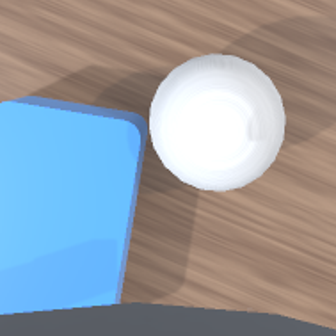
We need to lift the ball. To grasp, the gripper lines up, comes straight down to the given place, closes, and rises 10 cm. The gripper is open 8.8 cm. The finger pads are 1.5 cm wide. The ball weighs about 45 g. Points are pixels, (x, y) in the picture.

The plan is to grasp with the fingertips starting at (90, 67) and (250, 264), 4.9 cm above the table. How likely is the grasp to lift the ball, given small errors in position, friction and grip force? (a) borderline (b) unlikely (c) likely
b
